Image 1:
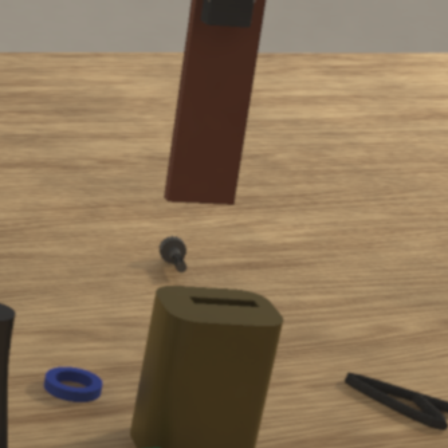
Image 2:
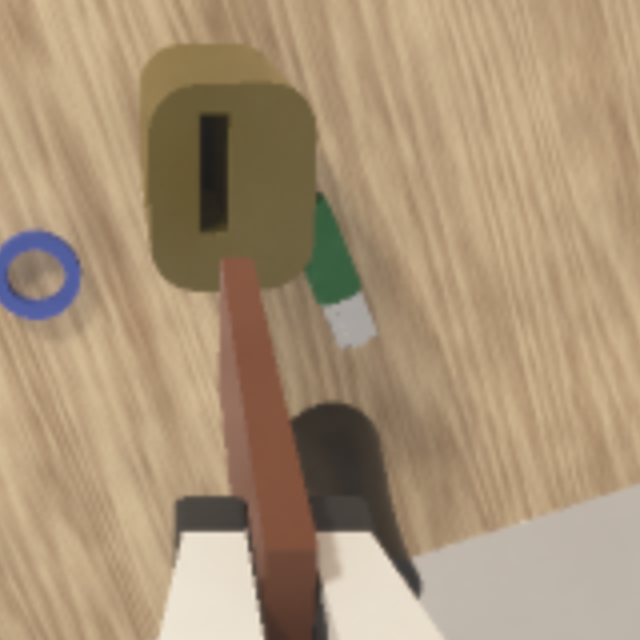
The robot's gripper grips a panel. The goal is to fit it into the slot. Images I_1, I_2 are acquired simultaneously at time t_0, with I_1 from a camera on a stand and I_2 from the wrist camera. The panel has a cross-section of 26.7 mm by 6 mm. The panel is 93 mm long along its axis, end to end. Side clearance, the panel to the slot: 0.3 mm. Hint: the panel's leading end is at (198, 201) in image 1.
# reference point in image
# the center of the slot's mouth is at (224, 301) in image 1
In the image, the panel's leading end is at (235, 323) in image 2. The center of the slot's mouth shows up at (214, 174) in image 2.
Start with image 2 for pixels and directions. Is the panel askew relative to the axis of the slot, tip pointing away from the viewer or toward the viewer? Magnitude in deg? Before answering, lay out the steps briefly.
Tip at (235, 323)
50 mm back along its center line: (256, 456)
If it were straight, that would be at (272, 448)
The difference has a component of 3.3 px away from the viewer
At about 5.98 px/mm, that's 3.3 / 5.98 = 0.6 mm
Its tail end leans asin(0.6 / 50) = 1° that way, so its tip points toward the viewer
Answer: toward, 1 degree
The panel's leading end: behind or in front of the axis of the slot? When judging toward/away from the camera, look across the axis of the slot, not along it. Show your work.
Image 2: tip at (235, 323), slot at (214, 174)
Image 1: tip at (198, 201), slot at (224, 301)
Let g be the gap along the axis, d the offset away from image 2's camera, and s the offset to the right in image 2
s ≈ -5.5 mm
In image 2 it looks 28.0 mm out along the axis: 0.26 g + 0.96 d + 0.04 s = 28.0
In image 1 it looks 36.3 mm out along the axis: 0.94 g - 0.22 d - 0.28 s = 36.3
Solving: g = 41.2 mm, d = 18.2 mm
Answer: behind
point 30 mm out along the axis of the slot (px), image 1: (239, 231)
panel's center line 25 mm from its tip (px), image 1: (208, 138)
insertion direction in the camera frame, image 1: [-0.12, 0.91, 0.39]
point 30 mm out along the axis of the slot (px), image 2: (228, 212)
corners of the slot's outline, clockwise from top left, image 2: (199, 114), (229, 113), (228, 233), (199, 233)
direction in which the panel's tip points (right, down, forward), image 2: [0.00, -0.33, 0.94]
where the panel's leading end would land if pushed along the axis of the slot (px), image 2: (214, 255)
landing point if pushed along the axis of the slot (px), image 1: (180, 299)
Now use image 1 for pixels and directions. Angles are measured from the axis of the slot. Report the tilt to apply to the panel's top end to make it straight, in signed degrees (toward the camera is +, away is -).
+2°
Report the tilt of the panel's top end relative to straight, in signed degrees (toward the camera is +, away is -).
-2°
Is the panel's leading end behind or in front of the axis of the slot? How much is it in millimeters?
in front, 6.7 mm
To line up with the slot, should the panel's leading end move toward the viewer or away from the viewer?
away
